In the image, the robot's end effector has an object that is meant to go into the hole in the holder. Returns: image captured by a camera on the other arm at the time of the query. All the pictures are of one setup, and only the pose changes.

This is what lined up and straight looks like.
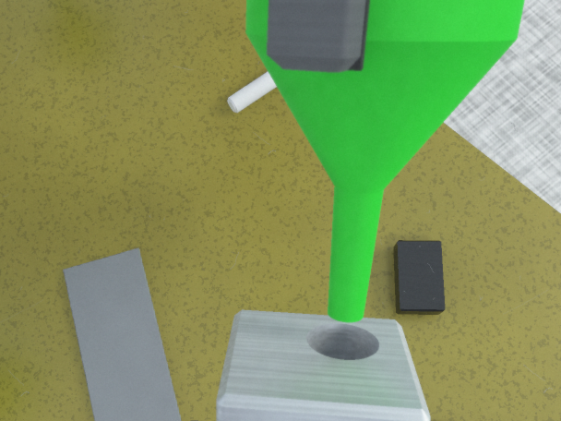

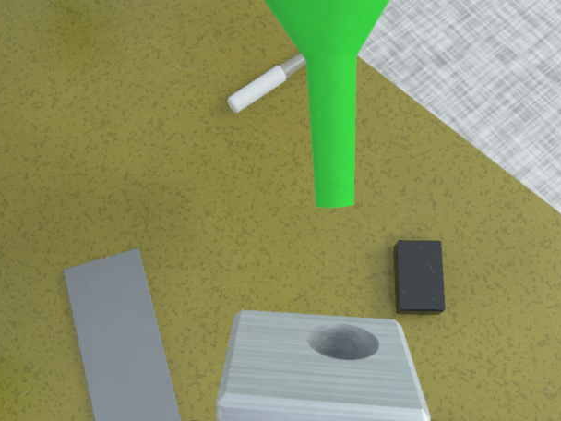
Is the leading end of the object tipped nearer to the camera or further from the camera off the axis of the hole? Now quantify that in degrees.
10 degrees nearer

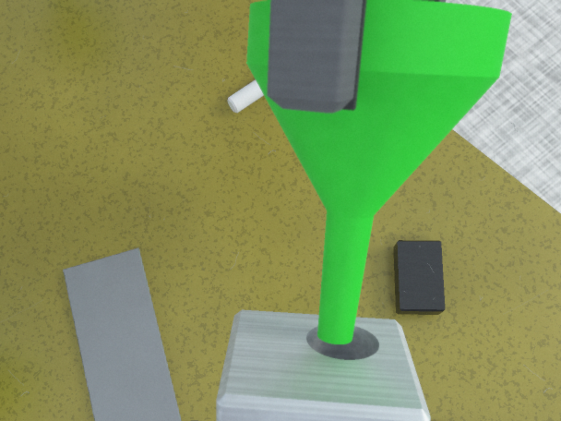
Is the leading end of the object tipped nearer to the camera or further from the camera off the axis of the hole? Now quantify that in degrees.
4 degrees nearer

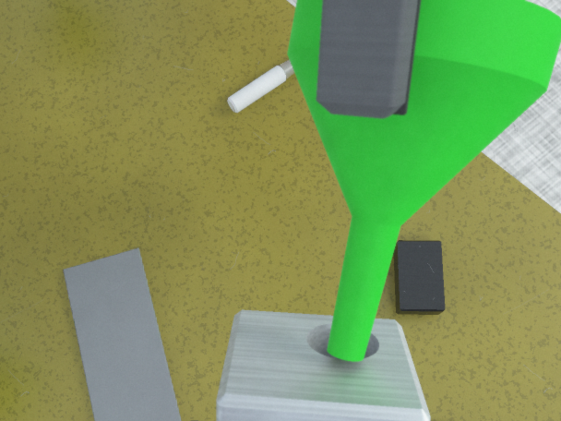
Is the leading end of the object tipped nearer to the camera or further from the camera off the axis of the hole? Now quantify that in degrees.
12 degrees nearer

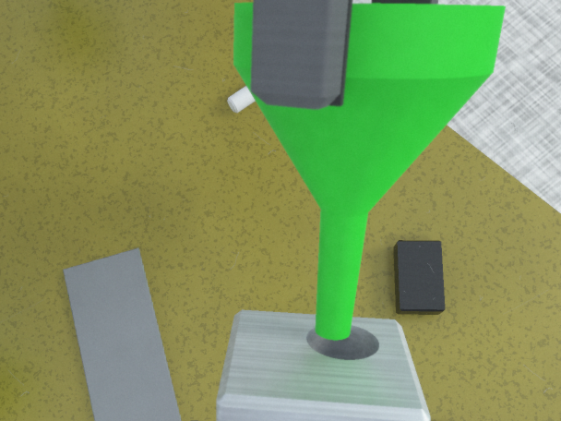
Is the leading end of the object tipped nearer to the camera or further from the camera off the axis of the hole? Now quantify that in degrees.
0 degrees
